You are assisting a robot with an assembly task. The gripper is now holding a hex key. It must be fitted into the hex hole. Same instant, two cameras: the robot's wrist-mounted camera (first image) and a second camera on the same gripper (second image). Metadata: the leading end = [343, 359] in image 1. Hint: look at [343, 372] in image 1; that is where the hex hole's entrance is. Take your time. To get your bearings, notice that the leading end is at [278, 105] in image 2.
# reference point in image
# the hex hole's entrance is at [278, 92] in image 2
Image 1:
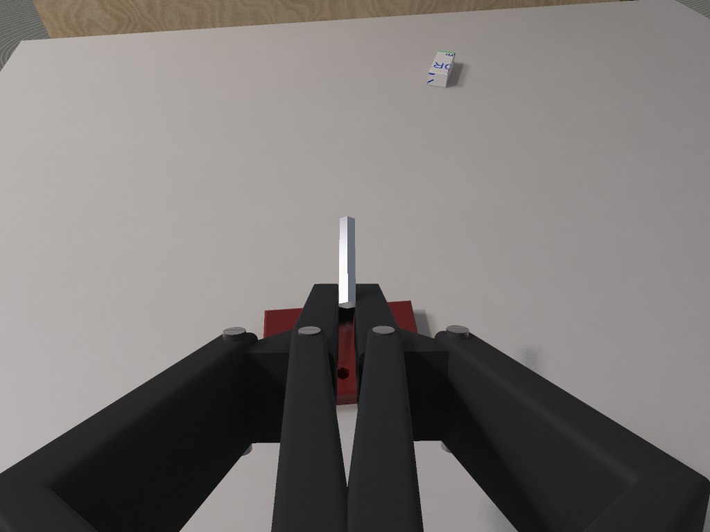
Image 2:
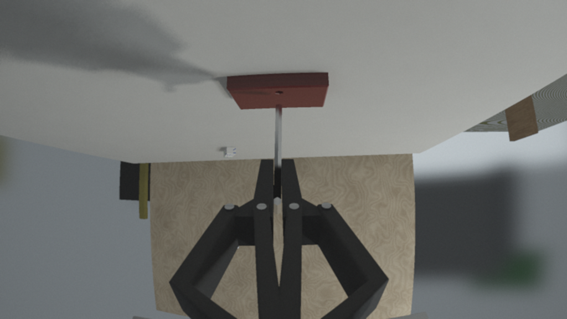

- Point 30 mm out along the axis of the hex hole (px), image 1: [342, 334]
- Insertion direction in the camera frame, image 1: [-0.01, 0.66, 0.75]
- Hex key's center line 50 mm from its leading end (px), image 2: [277, 171]
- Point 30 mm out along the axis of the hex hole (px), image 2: [279, 133]
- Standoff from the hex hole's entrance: 9 mm
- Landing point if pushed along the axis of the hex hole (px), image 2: [278, 93]
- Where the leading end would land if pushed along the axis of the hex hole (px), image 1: [343, 370]
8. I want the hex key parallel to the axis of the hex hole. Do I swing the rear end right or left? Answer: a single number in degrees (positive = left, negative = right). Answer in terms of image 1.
1
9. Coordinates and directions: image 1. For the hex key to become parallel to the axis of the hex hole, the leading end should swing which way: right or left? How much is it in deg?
Right, 1°
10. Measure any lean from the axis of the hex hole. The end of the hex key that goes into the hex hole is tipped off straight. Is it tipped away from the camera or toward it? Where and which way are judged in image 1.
away
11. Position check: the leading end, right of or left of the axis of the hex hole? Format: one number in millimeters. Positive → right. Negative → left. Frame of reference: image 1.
0
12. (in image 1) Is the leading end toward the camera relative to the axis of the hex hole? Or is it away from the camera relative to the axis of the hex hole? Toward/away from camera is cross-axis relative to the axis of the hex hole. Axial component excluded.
Away
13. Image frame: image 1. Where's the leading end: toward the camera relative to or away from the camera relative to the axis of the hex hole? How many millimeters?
Away, 1 mm
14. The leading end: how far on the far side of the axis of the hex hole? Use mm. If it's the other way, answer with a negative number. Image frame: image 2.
1
